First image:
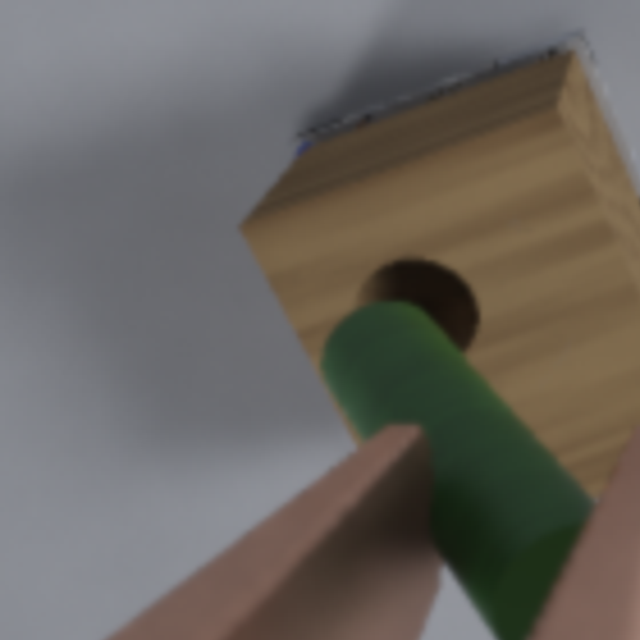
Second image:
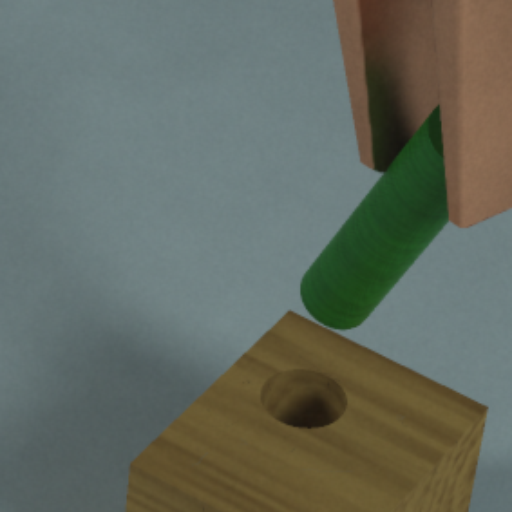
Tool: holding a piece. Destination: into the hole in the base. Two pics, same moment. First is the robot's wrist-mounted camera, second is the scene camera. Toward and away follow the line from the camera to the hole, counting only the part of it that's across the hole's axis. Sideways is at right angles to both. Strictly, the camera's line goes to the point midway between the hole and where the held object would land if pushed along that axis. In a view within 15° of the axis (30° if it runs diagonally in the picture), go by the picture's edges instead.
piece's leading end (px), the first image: [382, 356]
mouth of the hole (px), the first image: [417, 315]
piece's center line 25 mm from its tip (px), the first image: [448, 440]
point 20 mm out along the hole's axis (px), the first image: [389, 379]
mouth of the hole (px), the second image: [303, 398]
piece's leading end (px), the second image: [335, 295]
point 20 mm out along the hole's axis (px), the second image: [315, 316]
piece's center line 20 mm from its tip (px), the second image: [377, 244]
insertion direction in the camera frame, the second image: [-0.04, 0.76, 0.65]
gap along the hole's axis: 23.1 mm
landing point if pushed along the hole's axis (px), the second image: [322, 390]
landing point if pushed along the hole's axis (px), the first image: [414, 284]
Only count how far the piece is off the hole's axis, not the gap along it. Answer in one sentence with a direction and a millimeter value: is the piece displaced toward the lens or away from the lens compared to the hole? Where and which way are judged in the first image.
It is displaced 3.9 mm toward the lens.
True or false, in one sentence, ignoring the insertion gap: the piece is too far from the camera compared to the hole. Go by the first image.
False, it is not too far from the camera.
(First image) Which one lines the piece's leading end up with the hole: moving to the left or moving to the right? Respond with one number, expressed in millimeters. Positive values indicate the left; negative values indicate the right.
-1.8
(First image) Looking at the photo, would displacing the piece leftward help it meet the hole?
No
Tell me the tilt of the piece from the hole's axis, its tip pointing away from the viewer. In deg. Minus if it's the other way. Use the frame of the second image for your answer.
19
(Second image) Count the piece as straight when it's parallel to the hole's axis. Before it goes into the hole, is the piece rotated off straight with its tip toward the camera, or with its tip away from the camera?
It's rotated with its tip away from the camera.
